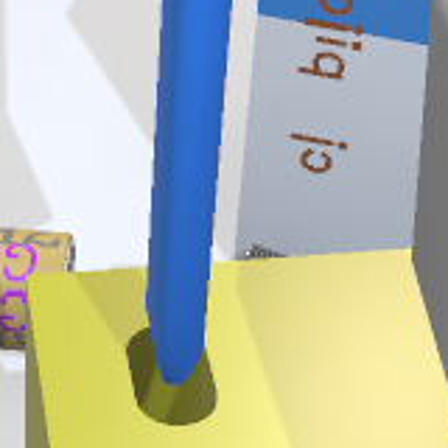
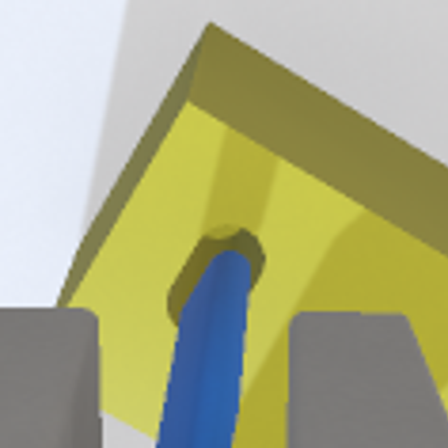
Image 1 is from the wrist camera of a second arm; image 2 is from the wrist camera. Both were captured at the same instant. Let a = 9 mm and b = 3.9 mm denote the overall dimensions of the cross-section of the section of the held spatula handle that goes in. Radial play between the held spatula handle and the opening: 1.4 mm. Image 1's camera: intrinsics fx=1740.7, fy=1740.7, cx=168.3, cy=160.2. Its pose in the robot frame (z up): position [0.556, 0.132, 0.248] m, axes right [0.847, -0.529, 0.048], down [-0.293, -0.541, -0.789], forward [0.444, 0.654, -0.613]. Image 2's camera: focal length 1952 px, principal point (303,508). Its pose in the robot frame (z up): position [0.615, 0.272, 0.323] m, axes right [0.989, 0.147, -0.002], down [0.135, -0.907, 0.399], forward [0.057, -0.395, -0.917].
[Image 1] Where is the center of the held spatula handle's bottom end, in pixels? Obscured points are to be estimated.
(171,362)

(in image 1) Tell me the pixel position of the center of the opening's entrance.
(171,373)

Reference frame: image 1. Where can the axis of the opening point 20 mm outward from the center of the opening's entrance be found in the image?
(184,185)

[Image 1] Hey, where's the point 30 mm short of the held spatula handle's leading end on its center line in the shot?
(191,63)

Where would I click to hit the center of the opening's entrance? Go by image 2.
(215,282)

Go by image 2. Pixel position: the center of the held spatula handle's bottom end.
(217,281)

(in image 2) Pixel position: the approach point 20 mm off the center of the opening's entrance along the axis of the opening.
(205,350)

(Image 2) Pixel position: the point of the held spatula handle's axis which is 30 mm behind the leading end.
(202,390)

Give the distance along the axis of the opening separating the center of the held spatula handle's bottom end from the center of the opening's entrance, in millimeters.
0.9 mm

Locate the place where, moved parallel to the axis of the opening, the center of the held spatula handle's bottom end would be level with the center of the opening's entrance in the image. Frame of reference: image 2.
(217,278)

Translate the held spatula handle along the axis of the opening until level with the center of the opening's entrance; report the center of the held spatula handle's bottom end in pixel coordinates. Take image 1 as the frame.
(171,370)

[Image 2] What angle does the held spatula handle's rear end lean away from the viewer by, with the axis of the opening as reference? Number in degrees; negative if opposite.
0

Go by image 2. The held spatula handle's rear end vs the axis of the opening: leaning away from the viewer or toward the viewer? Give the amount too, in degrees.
0 degrees

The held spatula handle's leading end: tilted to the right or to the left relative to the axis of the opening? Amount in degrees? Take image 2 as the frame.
0 degrees
